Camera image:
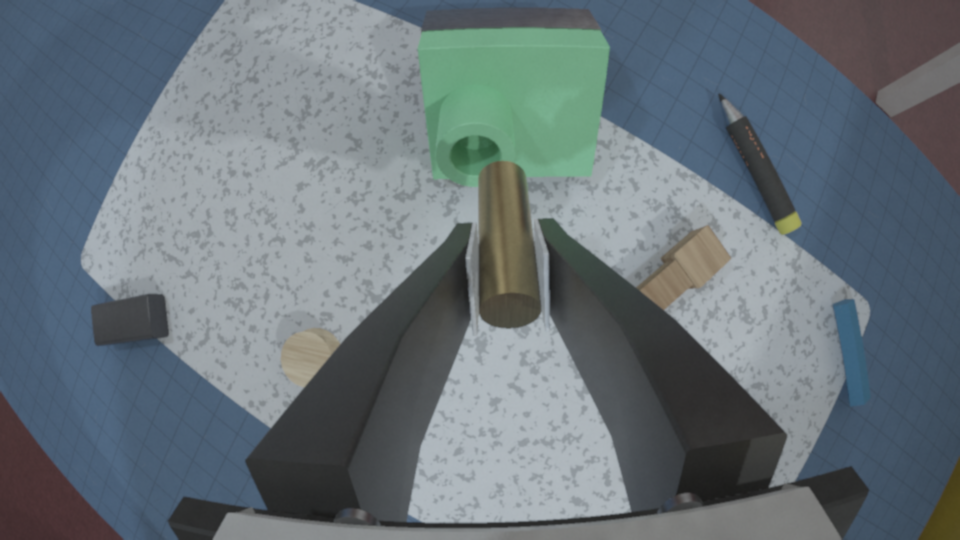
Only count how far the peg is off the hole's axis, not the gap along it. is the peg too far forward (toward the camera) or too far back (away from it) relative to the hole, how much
too far forward, 9.5 mm
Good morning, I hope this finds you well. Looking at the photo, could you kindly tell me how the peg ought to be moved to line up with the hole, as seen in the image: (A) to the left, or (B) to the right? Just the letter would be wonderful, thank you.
A
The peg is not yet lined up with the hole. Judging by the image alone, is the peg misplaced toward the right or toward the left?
Toward the right
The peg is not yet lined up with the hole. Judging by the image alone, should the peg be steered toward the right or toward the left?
Toward the left
